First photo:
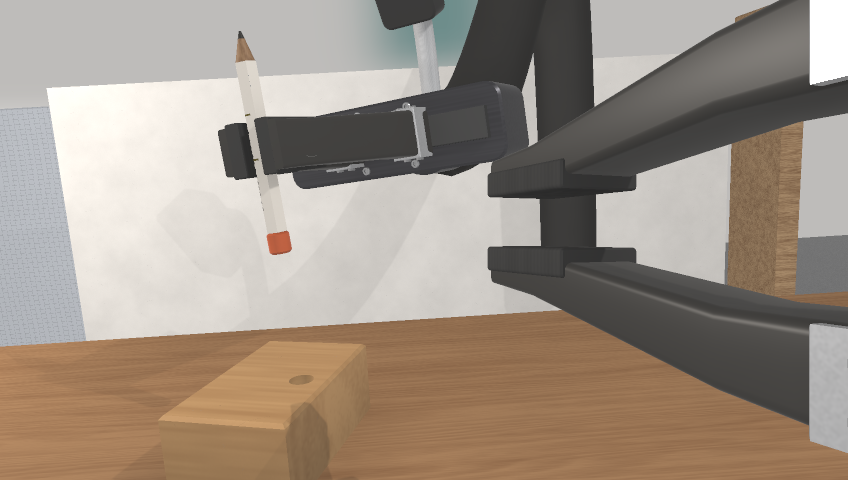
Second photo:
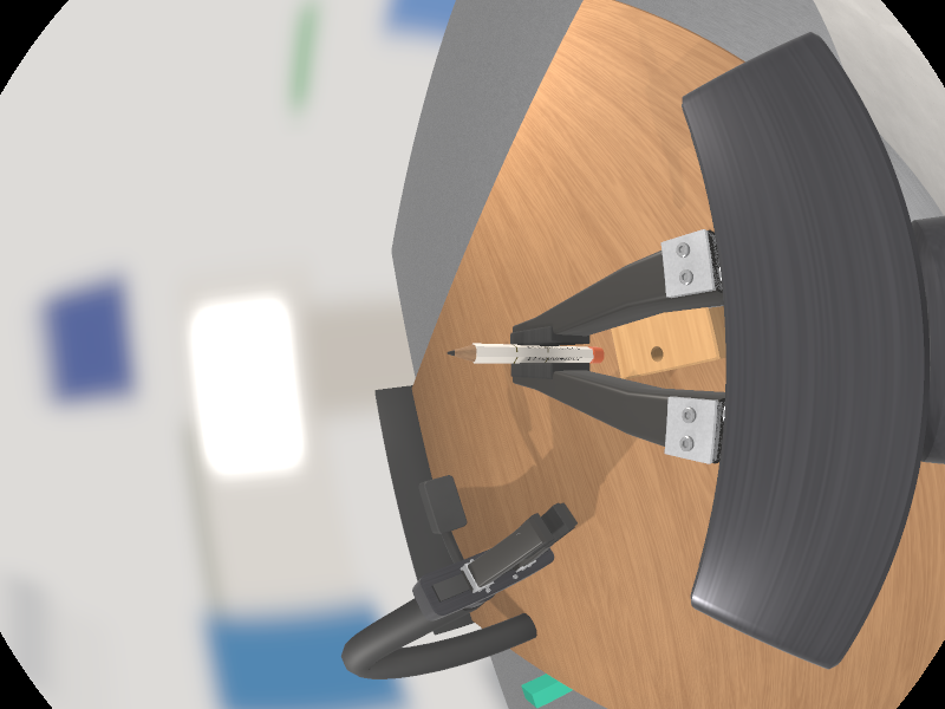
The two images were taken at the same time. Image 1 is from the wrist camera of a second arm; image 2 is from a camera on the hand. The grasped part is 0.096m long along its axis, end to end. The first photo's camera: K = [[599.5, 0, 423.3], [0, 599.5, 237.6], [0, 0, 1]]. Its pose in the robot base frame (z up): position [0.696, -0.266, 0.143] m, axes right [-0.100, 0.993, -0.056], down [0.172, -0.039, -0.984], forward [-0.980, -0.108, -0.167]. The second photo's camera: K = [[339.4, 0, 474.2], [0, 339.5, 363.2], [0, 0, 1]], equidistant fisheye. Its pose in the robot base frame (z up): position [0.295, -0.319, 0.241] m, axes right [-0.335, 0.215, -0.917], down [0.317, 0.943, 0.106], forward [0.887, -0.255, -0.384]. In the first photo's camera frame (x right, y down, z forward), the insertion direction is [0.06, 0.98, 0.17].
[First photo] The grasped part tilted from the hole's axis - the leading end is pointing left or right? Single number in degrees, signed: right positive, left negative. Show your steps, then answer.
Leading end at (281, 253)
50 mm back along its center line: (260, 140)
If it were straight, that would be at (270, 139)
The difference has a component of 10.1 px left
At about 2.39 px/mm, that's 10.1 / 2.39 = 4.2 mm
Its rear end leans asin(4.2 / 50) = 5° that way, so its leading end points right
So: +5

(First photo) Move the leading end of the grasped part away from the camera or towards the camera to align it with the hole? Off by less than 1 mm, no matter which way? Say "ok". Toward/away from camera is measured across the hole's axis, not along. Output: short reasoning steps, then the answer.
The first photo: leading end at (281, 253), hole at (301, 379)
The second photo: leading end at (599, 355), hole at (657, 354)
Let g be the gap along the axis, d the offset away from the first photo's camera, and s the offset to the right in the first photo
s ≈ -3.5 mm
In the first photo it looks 55.8 mm out along the axis: 0.93 g + 0.37 d = 55.8
In the second photo it looks 35.0 mm out along the axis: 0.6 g - 0.68 d - 0.43 s = 35.0
Solving: g = 58.9 mm, d = 2.7 mm
So: Towards

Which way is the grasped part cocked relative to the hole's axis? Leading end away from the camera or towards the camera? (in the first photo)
Towards
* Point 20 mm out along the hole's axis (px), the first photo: (297, 337)
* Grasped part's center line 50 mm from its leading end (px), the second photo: (531, 354)
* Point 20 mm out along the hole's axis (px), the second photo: (640, 356)
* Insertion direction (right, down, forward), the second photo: [0.92, -0.11, 0.38]
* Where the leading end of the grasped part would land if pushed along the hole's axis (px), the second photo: (656, 347)
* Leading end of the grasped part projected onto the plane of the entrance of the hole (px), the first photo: (293, 378)
